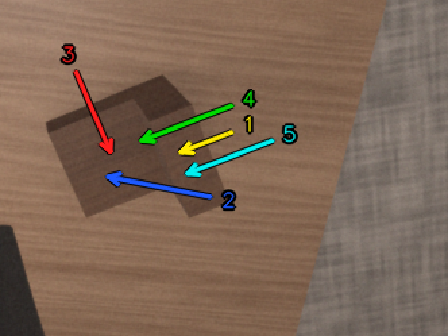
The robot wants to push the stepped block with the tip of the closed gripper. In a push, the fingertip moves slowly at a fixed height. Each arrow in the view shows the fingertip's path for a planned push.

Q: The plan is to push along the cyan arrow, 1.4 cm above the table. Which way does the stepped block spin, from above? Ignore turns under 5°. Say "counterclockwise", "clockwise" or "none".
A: clockwise
